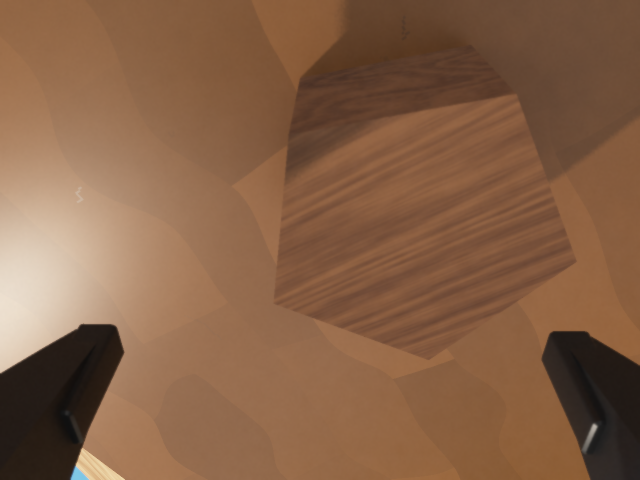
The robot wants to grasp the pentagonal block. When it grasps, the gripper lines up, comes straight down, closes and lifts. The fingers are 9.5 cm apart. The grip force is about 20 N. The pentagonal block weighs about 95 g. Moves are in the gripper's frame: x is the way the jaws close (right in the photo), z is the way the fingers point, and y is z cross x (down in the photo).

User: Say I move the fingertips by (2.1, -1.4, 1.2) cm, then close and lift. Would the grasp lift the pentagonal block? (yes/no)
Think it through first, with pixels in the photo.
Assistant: Open fingertips: (218, 259) and (637, 264)
Their height above the table: 4.9 cm
Way in: clear.
Between the pads: nothing. They close 0.7 cm short of it.
Answer: no

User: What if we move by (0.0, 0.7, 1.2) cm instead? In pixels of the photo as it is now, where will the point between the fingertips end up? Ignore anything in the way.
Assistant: (331, 329)

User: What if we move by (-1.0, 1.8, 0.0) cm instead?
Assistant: (288, 395)

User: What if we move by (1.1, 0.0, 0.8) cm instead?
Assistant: (376, 317)
